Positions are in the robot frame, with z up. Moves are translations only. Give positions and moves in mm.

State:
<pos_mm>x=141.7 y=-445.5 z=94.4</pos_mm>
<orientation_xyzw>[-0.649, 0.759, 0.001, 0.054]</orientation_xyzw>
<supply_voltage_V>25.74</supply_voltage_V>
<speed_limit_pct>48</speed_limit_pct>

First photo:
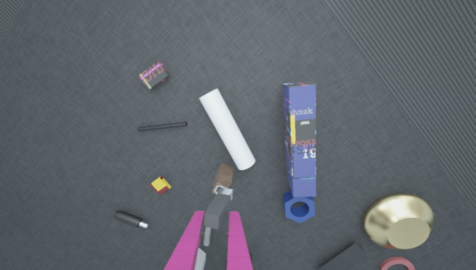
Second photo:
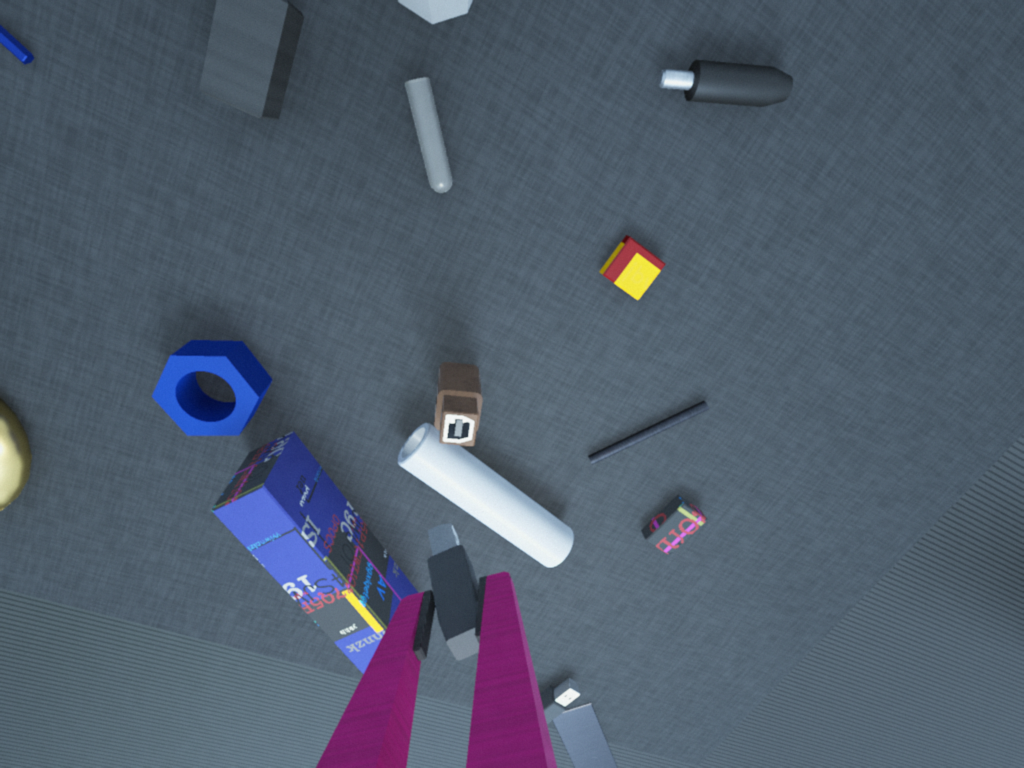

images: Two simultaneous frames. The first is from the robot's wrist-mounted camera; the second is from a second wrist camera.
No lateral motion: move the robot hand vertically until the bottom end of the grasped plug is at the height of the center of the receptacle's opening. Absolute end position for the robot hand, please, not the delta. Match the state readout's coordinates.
x=141.7 y=-445.5 z=64.9
